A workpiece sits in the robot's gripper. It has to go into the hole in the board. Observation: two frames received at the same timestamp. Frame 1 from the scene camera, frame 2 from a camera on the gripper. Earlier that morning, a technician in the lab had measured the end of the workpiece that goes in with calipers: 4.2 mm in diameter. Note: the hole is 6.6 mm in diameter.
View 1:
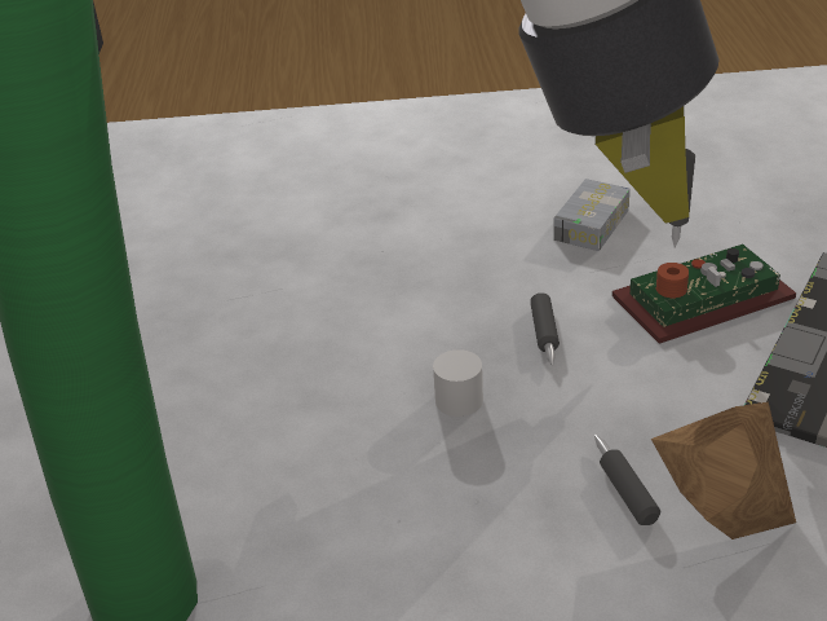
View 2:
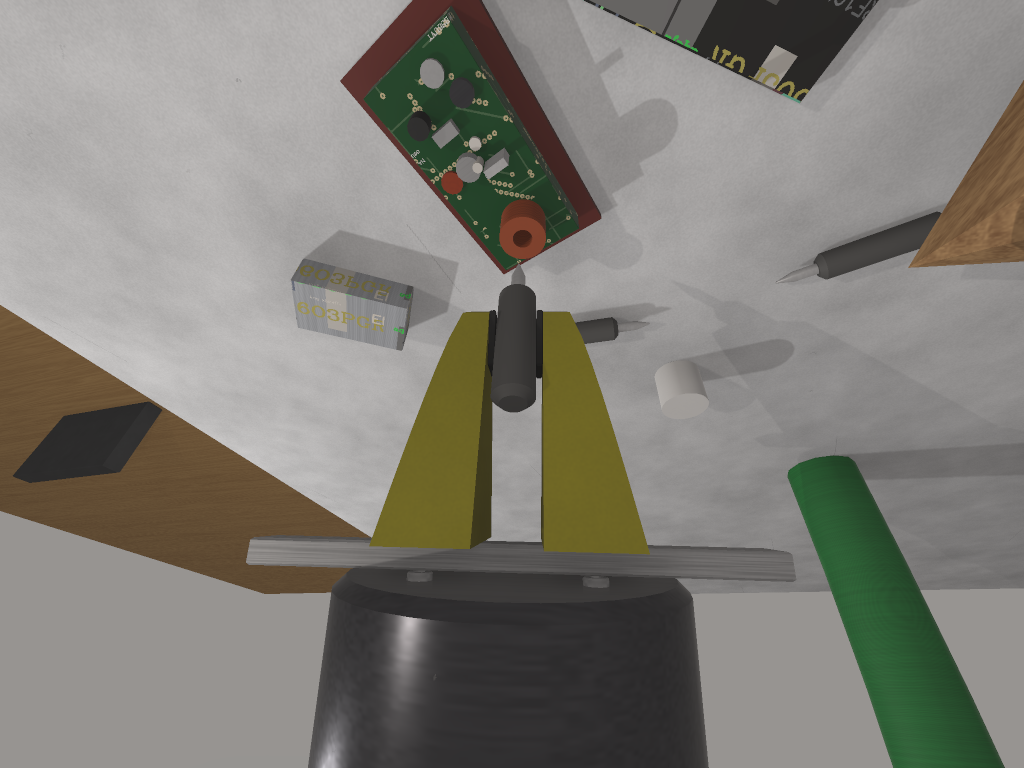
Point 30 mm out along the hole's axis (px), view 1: (678, 220)
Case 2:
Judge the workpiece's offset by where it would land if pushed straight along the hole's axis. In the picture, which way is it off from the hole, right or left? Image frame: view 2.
left
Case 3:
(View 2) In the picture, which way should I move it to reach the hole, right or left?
right
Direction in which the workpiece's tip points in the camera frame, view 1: [0.06, 0.79, 0.61]
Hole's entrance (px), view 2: (522, 238)
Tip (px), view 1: (674, 247)
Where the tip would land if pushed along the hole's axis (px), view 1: (672, 270)
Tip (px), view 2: (519, 264)
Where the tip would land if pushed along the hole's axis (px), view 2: (520, 239)
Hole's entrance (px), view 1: (673, 271)
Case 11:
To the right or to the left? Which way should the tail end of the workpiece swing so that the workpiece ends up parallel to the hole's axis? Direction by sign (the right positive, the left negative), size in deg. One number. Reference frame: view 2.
0
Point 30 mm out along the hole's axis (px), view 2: (520, 297)
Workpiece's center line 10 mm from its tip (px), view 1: (676, 230)
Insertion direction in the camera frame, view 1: [0.06, 0.80, 0.60]
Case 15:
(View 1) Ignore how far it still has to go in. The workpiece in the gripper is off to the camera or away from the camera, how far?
Away from the camera, 1 mm.
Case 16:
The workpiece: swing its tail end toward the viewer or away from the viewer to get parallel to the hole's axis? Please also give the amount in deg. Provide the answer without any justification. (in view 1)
0°
